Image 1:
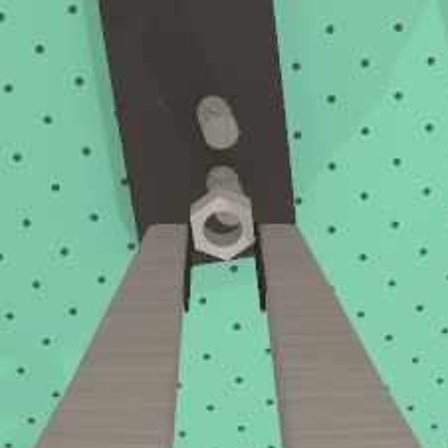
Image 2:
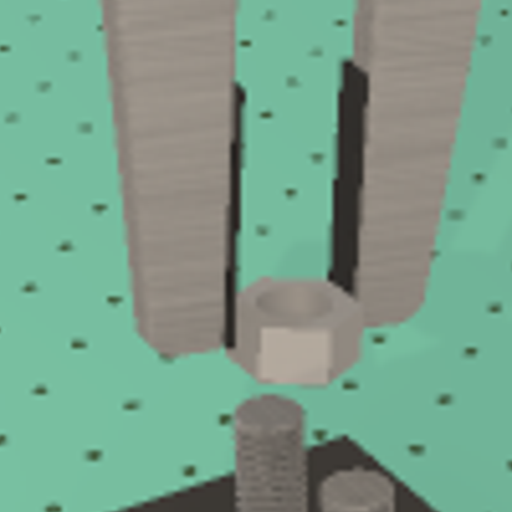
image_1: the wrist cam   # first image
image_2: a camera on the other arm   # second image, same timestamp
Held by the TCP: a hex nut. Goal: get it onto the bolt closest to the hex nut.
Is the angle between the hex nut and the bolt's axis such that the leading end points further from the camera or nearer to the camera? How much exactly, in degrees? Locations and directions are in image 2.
4° nearer
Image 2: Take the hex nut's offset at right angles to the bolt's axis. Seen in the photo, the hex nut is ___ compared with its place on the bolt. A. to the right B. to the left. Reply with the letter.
A
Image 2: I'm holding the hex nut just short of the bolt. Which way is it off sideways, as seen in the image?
Right.
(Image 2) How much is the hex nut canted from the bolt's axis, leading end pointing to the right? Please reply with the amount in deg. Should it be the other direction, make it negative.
-4
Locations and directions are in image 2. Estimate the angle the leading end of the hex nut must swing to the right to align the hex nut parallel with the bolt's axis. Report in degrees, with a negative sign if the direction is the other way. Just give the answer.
+4
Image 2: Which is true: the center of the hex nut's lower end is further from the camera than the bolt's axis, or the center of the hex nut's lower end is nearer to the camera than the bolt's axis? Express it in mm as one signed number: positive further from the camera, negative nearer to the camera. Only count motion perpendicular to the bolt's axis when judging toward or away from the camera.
+0.2
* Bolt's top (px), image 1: (231, 210)
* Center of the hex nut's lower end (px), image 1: (222, 216)
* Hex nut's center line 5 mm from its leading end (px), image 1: (222, 229)
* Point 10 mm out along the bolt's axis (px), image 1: (238, 231)
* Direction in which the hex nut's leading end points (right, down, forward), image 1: [0.00, -0.40, 0.92]
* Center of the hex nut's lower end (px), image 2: (292, 360)
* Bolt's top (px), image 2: (268, 411)
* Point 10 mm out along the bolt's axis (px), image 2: (265, 305)
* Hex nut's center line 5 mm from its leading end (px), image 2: (295, 304)
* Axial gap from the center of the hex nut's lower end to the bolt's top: 4.7 mm
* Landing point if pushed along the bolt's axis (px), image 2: (293, 409)
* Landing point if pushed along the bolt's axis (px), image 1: (219, 207)
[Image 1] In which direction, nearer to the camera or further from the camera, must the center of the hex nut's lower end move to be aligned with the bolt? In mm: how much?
1.1 mm further
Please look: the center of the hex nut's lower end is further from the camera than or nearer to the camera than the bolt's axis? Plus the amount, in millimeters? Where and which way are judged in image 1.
1.1 mm nearer
